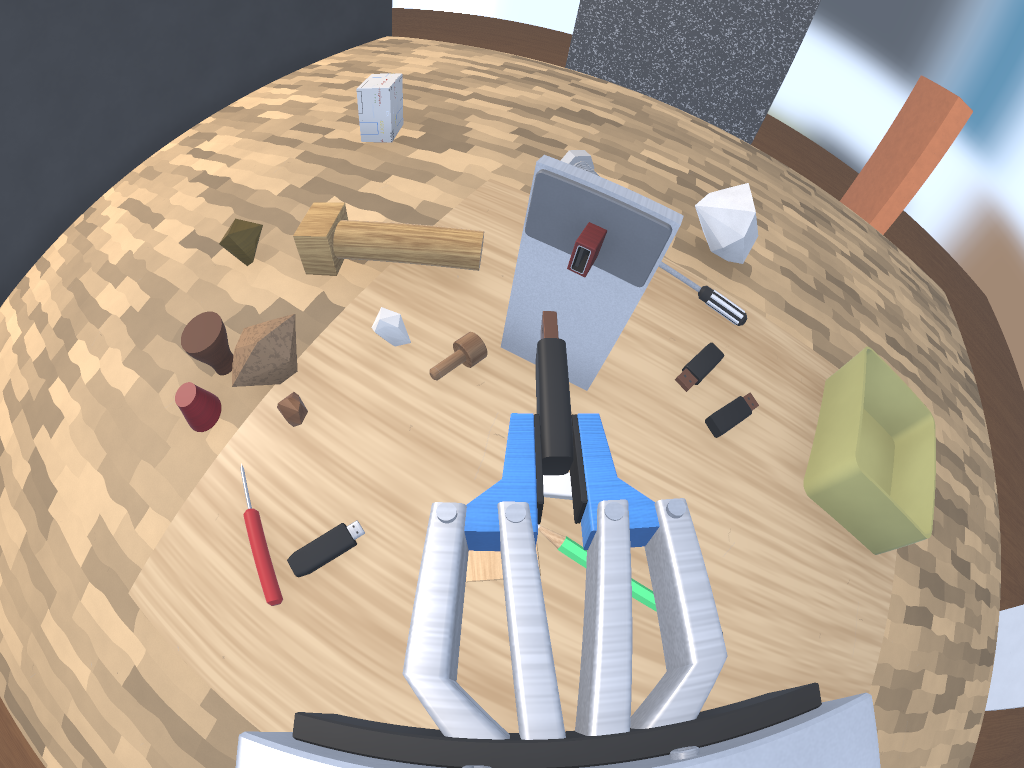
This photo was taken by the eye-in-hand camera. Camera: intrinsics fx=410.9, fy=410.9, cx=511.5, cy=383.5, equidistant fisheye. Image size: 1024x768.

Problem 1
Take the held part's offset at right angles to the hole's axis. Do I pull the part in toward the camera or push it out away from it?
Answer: Push it out away from the camera, 2.8 mm.
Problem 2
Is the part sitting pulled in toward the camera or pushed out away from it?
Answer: Pulled in toward the camera, 2.8 mm.
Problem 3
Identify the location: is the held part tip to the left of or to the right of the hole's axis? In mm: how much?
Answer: 1.9 mm right
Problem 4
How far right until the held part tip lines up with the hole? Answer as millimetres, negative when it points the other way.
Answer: -1.9
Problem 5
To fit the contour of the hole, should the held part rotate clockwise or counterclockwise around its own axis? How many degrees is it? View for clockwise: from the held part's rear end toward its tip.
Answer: 7 degrees clockwise
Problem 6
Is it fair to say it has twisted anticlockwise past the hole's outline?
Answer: Yes
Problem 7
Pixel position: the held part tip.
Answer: (548, 322)
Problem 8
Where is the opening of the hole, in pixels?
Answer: (580, 260)
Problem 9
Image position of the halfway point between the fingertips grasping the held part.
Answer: (553, 427)
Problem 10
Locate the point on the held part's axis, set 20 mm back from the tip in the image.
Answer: (551, 374)
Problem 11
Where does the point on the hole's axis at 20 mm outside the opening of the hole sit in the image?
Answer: (561, 290)
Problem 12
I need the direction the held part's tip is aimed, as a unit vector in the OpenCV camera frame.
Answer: [0.00, -0.86, 0.51]
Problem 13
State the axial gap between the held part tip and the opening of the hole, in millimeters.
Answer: 38.2
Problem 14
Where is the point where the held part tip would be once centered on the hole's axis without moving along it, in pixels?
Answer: (540, 324)
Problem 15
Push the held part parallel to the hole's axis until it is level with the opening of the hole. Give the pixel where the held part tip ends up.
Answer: (587, 258)
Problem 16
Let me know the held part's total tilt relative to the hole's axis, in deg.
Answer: 27
